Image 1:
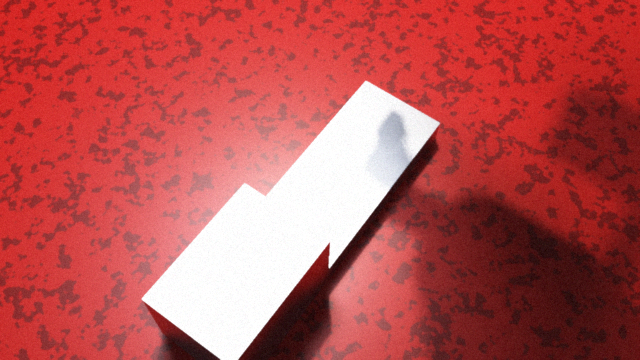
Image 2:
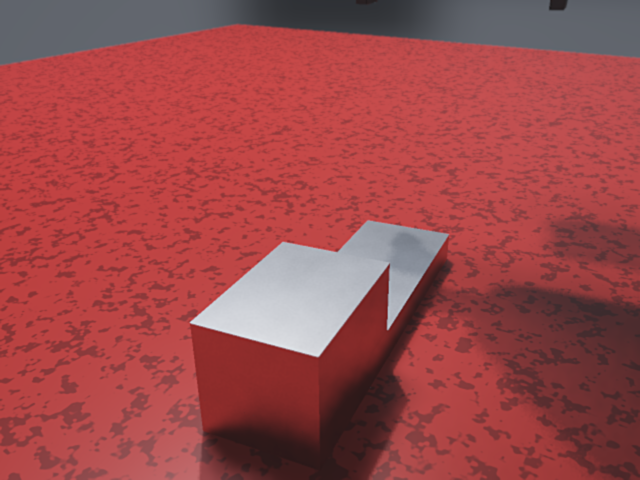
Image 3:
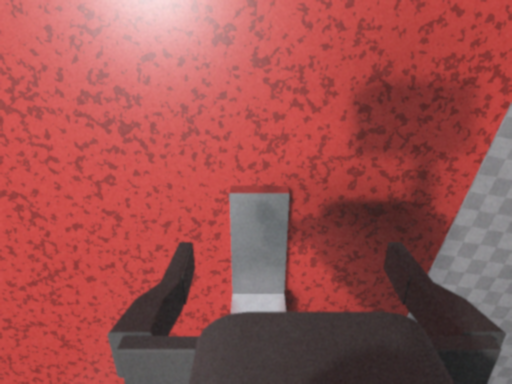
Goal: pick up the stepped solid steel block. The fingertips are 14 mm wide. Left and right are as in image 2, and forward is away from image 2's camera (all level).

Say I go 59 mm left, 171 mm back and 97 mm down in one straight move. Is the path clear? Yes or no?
No
